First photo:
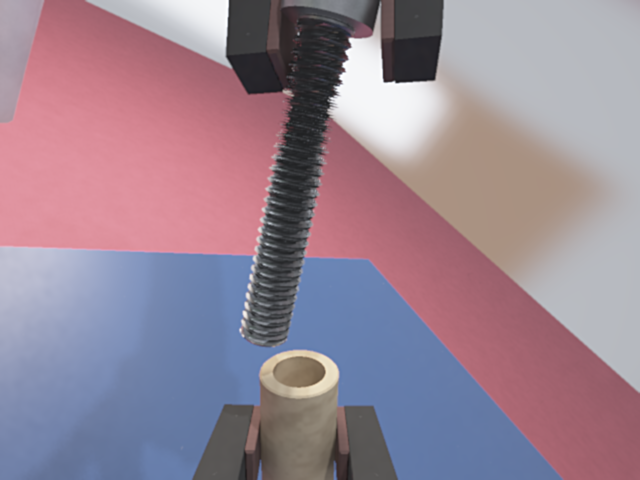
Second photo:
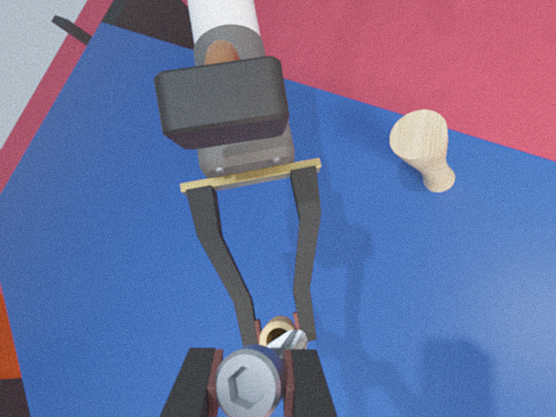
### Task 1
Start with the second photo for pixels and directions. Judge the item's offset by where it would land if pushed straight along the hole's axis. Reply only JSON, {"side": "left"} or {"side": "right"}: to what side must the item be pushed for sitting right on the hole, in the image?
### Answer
{"side": "left"}
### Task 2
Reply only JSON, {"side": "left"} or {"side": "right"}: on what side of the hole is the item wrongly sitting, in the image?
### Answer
{"side": "right"}
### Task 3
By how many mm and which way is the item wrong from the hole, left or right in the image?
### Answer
8.8 mm right
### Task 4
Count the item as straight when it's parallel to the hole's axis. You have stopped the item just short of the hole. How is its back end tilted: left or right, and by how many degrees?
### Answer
Left, 11°
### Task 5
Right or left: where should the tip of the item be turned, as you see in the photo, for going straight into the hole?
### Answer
left
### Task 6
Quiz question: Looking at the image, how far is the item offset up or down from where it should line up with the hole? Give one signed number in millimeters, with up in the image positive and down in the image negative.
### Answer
+0.8 mm
